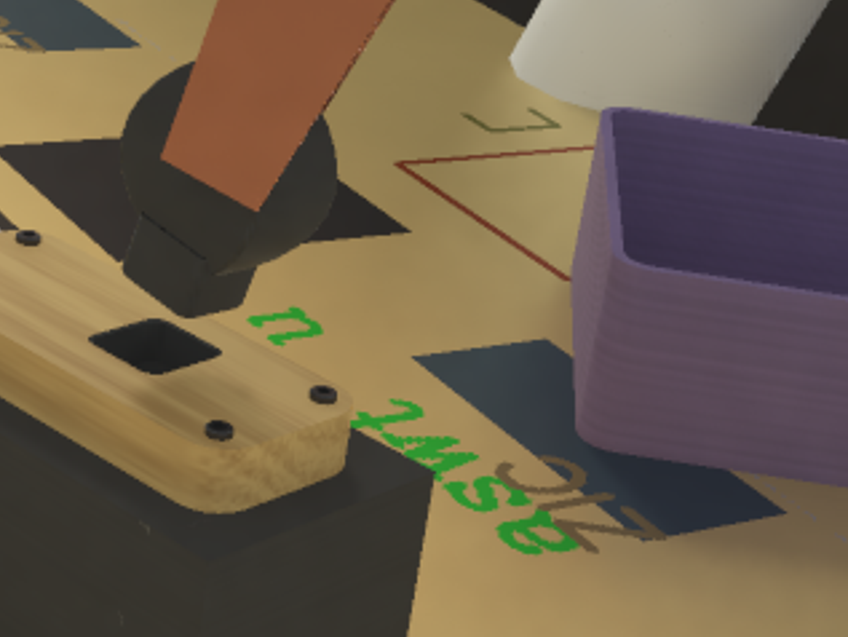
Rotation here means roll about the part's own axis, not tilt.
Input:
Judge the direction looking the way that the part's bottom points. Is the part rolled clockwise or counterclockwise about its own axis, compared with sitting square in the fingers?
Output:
Clockwise
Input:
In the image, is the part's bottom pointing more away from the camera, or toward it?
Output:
Away
